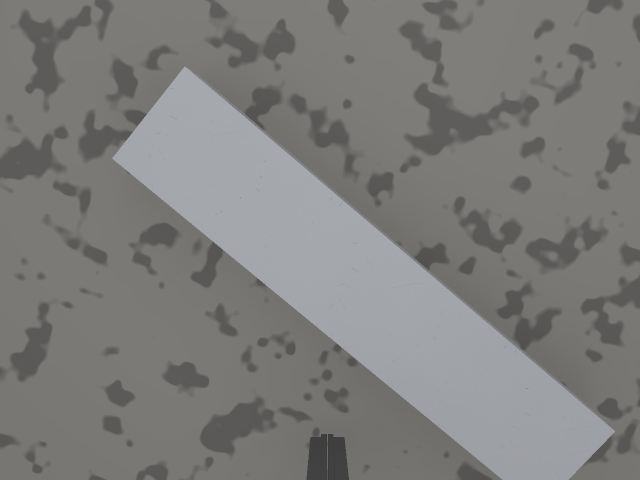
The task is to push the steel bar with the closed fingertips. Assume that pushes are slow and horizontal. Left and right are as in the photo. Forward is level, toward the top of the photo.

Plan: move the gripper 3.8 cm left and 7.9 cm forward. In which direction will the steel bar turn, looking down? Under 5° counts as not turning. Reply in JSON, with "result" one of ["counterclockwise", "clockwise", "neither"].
{"result": "clockwise"}
